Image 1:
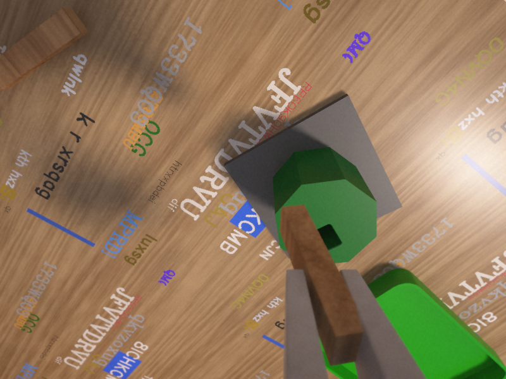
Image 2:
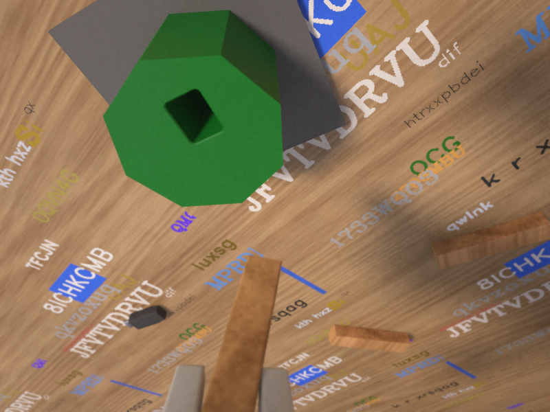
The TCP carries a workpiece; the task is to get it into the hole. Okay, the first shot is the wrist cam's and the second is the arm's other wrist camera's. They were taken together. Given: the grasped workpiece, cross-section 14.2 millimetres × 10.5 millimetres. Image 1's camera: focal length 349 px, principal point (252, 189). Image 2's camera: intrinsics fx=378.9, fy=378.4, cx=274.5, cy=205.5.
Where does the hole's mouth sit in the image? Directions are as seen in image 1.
(326, 238)
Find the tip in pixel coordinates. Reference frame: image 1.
(292, 218)
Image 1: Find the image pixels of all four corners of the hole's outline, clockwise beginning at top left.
(310, 232), (330, 223), (342, 243), (323, 252)
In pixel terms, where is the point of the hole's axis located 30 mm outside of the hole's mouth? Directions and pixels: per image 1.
(336, 273)
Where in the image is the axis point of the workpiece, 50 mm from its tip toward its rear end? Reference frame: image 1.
(332, 310)
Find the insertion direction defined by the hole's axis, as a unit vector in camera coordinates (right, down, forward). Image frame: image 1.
[0.02, -0.46, 0.89]
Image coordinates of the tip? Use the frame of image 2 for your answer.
(263, 273)
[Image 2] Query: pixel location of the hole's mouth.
(194, 118)
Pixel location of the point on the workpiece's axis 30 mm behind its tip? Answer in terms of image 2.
(242, 360)
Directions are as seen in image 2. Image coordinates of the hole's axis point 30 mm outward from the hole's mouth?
(180, 175)
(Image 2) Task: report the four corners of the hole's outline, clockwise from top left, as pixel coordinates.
(163, 105), (197, 88), (224, 130), (192, 145)
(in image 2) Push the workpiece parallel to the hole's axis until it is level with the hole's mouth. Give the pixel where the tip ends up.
(262, 204)
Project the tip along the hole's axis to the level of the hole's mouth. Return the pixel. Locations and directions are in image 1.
(287, 184)
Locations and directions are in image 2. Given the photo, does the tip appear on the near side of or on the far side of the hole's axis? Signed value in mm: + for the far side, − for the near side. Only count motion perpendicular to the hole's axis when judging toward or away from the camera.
33.0
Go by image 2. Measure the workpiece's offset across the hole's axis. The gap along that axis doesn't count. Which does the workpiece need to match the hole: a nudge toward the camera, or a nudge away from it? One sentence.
It needs a nudge toward the camera.
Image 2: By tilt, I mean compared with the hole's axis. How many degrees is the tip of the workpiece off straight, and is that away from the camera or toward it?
3.9°, away from the camera
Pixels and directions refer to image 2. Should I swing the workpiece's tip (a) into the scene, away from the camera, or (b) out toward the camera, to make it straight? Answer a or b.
b
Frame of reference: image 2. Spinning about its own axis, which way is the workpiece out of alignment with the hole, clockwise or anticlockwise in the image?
It's out clockwise.
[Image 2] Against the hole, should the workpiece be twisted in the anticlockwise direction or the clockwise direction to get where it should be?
anticlockwise
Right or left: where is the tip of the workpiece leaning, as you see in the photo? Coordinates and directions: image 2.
right
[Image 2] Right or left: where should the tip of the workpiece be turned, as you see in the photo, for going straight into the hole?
left
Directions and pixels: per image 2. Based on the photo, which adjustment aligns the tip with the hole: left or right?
left
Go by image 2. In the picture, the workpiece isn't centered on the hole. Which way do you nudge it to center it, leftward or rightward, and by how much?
Leftward, 25.4 mm
